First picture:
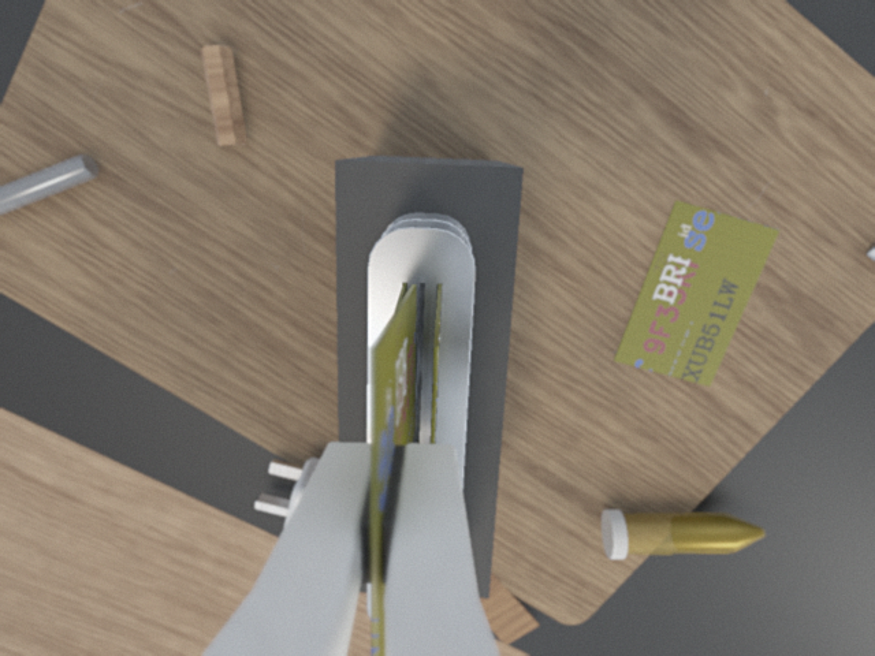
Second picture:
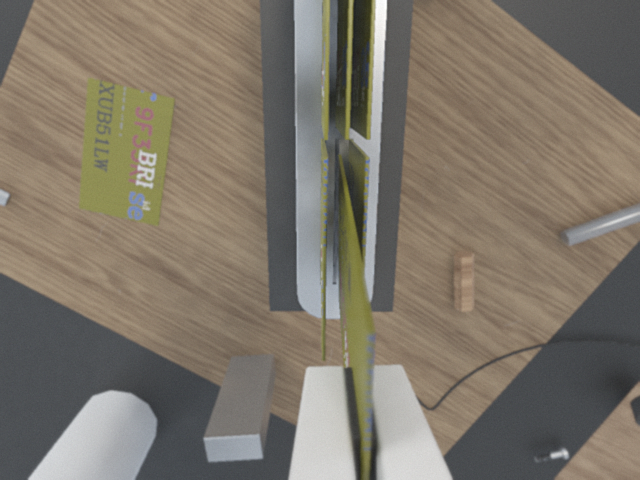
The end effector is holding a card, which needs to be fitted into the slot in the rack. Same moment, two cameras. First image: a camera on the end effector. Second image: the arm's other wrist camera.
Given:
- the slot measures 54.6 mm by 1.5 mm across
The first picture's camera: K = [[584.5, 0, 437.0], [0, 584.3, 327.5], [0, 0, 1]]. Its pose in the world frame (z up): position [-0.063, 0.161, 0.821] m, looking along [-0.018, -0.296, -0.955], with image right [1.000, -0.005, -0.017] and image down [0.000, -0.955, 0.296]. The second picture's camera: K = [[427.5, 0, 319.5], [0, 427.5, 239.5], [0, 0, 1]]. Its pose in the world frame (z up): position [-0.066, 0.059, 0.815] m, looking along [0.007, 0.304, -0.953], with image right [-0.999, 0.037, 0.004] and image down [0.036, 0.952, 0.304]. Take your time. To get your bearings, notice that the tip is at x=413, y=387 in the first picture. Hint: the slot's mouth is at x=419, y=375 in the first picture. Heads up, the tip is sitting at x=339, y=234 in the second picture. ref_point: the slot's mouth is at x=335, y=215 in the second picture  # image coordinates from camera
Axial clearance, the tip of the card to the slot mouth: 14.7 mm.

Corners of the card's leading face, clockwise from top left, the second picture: x=338, y=158, x=341, y=158, x=341, y=298, x=338, y=298
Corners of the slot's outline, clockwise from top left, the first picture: x=419, y=285, x=424, y=285, x=419, y=457, x=414, y=457
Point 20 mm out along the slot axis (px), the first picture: x=415, y=405
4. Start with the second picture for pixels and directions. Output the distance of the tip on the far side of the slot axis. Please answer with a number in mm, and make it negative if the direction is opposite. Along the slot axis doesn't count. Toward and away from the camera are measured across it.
2.8
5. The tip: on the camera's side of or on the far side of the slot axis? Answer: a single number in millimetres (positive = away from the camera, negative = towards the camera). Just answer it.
2.8
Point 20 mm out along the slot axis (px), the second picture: x=338, y=231
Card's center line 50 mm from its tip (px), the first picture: x=398, y=459
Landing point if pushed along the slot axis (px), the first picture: x=416, y=366
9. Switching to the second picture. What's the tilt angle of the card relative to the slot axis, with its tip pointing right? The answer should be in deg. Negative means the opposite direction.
1
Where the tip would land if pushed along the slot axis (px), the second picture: x=337, y=222
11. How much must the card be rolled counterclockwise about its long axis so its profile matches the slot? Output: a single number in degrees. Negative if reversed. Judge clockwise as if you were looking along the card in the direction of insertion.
-2
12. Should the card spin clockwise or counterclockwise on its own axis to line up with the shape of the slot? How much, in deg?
Clockwise, 2 deg
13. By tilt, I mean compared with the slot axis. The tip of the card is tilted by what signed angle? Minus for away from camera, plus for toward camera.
+8°
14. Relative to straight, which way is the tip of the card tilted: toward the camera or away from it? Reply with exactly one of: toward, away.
toward
